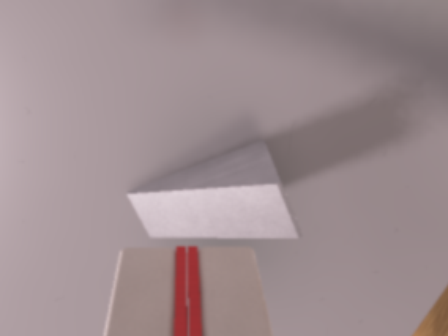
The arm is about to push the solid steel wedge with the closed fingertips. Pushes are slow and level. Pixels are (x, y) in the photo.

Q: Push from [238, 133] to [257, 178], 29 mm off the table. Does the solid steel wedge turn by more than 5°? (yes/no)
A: yes
